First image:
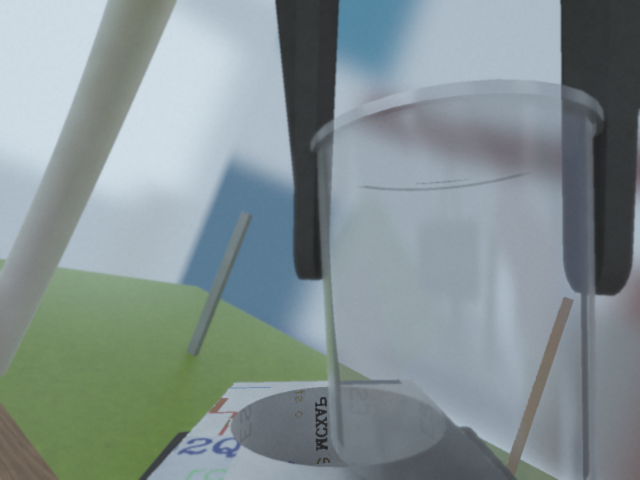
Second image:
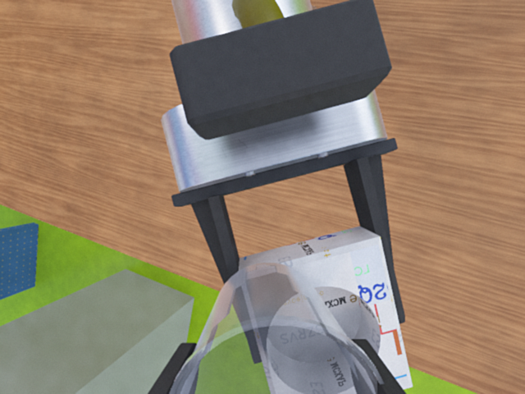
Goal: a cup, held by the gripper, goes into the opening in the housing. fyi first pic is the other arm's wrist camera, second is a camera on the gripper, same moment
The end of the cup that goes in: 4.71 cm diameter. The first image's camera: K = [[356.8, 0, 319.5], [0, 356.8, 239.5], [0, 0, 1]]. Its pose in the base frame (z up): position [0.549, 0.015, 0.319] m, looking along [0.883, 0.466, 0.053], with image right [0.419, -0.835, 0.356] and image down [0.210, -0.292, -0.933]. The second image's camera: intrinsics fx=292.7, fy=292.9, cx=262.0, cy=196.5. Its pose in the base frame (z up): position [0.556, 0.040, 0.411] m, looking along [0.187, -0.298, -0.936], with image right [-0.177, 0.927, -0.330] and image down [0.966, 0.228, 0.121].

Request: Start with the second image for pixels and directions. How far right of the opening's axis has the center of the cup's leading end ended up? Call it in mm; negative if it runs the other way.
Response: -20.6
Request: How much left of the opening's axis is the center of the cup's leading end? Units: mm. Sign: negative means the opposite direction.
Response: 20.6
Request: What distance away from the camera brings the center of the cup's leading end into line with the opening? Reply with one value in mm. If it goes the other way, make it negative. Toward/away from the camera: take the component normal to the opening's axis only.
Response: 22.5
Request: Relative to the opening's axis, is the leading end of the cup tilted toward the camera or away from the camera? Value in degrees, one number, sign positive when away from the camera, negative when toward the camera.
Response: 1
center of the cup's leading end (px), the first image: (448, 437)
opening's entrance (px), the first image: (336, 415)
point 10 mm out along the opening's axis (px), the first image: (335, 375)
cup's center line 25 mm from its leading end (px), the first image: (444, 310)
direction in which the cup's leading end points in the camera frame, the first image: [0.00, 0.99, -0.10]
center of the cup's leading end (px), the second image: (267, 314)
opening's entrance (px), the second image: (324, 342)
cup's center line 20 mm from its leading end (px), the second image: (270, 339)
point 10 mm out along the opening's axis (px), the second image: (330, 355)
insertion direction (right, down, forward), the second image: [-0.05, -0.09, 0.99]
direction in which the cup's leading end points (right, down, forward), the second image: [-0.03, -0.08, 1.00]
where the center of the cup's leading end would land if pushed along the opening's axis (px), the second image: (267, 311)
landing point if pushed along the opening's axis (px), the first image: (449, 452)
